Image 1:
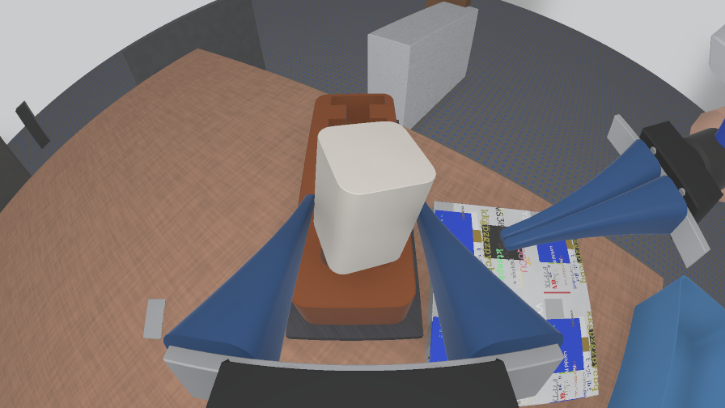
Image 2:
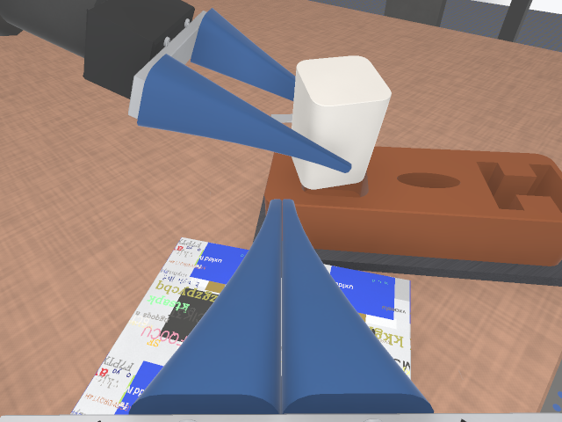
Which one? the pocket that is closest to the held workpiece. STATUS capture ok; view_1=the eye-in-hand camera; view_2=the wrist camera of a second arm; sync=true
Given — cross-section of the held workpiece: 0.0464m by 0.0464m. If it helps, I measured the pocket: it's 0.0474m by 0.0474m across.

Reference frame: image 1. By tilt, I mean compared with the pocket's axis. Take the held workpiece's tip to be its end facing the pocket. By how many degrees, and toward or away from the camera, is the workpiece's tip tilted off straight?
4 degrees, toward the camera.

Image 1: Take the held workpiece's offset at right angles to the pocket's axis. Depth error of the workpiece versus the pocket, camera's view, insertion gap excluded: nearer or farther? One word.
nearer

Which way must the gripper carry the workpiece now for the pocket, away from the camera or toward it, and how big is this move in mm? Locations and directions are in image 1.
Away from the camera, 7.2 mm.

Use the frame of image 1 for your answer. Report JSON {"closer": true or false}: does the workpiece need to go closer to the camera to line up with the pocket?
{"closer": false}

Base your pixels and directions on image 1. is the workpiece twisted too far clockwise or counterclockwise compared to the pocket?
counterclockwise

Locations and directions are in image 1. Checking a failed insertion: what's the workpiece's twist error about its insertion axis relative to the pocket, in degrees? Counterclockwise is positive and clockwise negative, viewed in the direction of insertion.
20°

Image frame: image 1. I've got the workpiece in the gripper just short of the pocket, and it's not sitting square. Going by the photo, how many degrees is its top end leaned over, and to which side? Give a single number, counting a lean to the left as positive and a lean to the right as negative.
-9°

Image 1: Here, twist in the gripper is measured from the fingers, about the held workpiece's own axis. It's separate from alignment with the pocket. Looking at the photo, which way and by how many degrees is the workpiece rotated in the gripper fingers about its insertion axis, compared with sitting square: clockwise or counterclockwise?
counterclockwise, 21°

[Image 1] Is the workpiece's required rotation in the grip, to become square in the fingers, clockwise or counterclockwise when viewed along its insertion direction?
Clockwise
